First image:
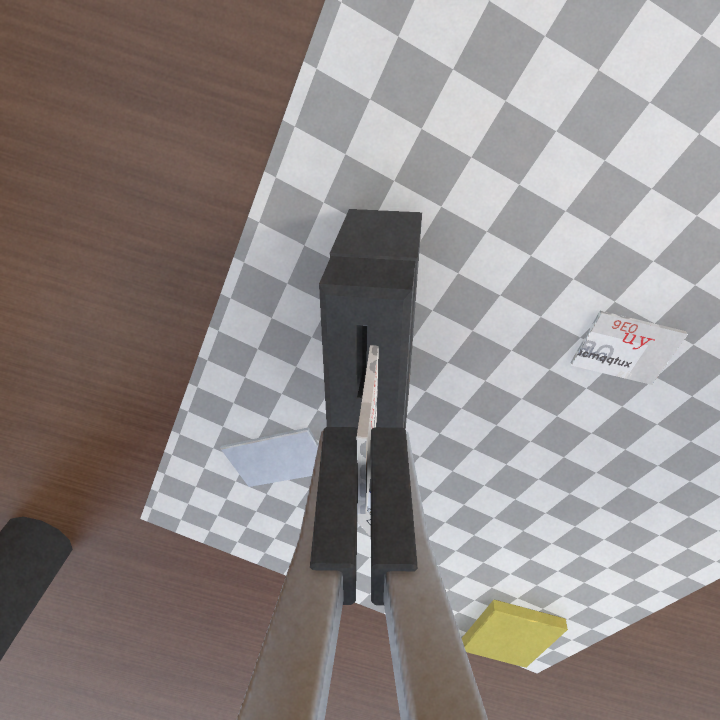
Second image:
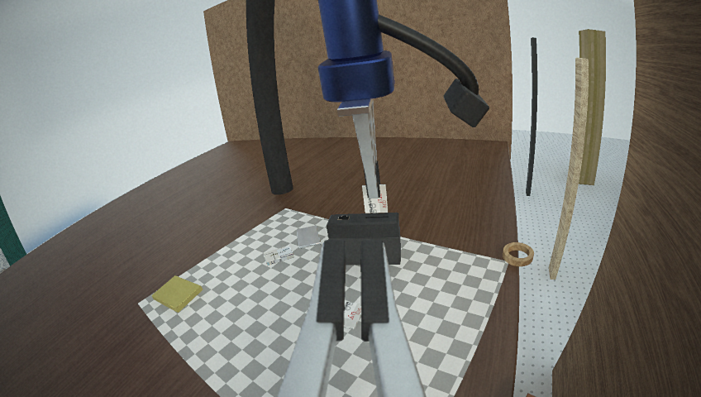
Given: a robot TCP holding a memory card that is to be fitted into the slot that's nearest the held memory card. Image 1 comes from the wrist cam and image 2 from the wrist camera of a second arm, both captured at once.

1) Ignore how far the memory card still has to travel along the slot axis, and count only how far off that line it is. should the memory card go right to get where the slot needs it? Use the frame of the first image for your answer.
no
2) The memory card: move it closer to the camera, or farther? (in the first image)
Farther
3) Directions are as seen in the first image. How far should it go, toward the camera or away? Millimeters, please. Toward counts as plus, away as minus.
-1 mm
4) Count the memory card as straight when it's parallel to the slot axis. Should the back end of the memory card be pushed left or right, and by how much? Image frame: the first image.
Left, 2°
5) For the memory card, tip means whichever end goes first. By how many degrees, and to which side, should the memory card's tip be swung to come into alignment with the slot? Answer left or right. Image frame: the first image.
2 degrees, right
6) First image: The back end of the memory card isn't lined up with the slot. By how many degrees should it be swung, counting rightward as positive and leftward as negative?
-2°
